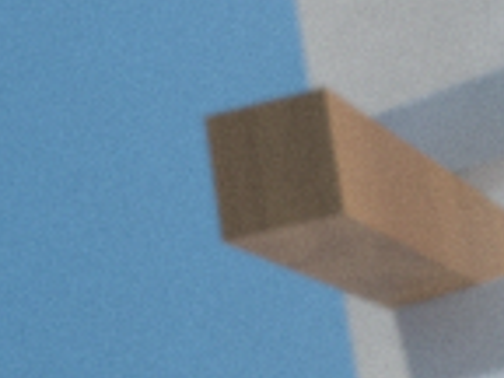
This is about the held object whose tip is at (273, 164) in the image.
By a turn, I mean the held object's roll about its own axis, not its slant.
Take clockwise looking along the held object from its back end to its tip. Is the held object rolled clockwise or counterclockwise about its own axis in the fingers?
counterclockwise
